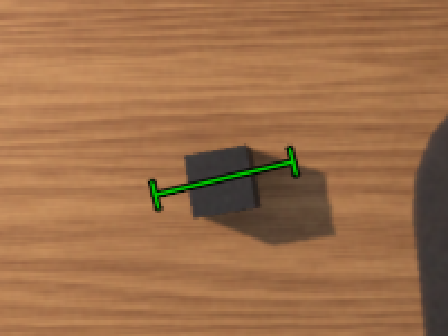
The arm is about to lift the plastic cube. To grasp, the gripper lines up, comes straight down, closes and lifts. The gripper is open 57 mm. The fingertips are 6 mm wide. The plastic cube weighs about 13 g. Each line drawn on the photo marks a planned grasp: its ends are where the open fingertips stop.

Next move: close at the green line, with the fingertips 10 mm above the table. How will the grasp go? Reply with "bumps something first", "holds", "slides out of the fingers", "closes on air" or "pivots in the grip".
holds
